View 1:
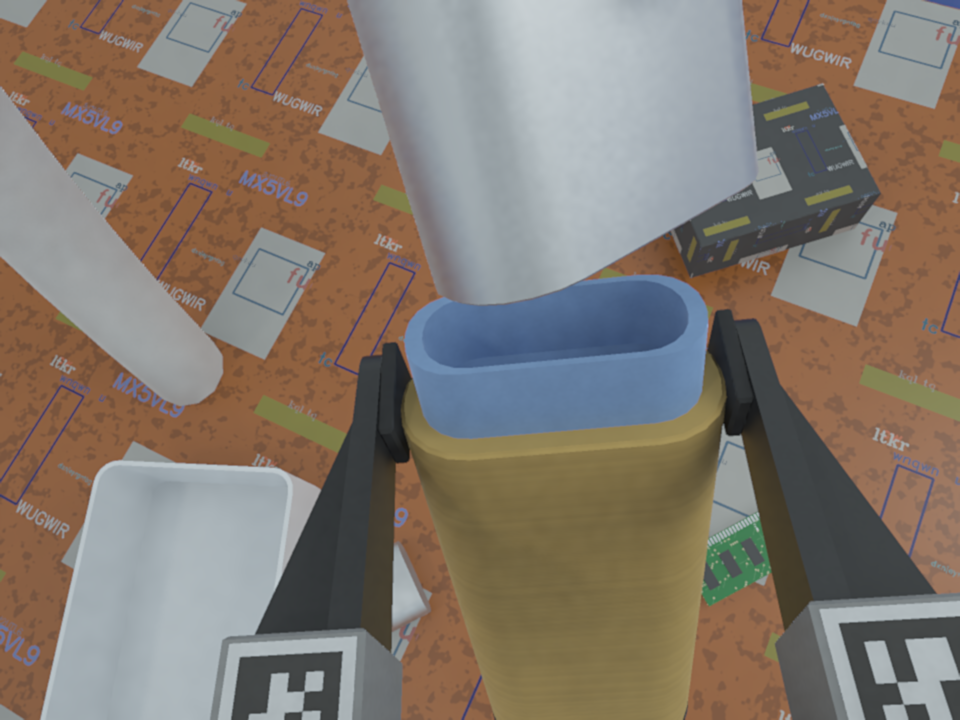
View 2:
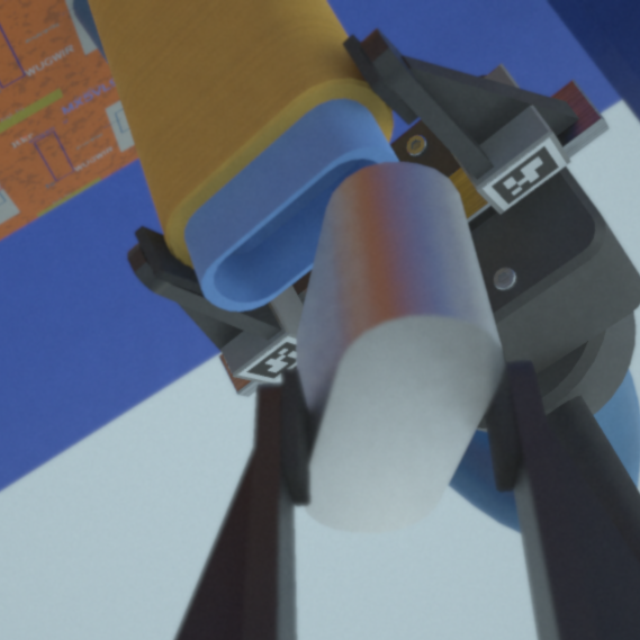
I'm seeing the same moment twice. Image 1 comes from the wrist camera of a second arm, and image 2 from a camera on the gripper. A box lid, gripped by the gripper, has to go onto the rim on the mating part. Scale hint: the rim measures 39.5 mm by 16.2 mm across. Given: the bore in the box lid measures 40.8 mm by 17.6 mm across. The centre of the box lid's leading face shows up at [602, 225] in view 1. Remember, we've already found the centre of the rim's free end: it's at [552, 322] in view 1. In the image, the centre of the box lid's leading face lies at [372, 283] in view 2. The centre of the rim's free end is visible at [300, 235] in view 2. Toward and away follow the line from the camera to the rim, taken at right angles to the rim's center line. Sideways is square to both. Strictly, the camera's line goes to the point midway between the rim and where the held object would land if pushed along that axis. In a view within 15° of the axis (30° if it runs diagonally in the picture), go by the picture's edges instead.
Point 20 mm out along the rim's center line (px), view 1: [539, 189]
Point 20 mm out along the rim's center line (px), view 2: [341, 324]
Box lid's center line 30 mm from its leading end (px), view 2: [392, 430]
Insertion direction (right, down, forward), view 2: [-0.30, -0.79, 0.53]
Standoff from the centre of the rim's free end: 16 mm
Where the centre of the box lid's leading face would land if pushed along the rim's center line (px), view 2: [339, 215]
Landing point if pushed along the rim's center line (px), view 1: [606, 327]

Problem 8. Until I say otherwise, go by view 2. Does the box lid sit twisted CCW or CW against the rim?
It sits twisted 41° CCW.

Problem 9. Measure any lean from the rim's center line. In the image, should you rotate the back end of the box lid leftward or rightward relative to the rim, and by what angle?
Rightward, 12°

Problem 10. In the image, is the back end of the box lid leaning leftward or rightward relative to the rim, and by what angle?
Leftward, 12°

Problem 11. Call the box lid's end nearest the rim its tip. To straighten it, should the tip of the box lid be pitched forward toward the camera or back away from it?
The tip should be pitched forward toward the camera.

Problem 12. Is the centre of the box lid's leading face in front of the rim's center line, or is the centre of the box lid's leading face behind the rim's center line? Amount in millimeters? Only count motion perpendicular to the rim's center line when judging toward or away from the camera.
0 mm

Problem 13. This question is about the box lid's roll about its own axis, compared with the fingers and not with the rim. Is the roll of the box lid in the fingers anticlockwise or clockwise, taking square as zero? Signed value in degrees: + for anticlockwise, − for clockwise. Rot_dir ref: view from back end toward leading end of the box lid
-18

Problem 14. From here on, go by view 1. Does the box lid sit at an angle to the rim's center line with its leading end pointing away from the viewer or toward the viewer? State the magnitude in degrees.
Toward, 17 degrees

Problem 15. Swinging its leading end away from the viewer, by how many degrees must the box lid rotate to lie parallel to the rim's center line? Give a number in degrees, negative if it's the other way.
17

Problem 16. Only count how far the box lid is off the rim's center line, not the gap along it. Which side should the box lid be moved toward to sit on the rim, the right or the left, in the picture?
left
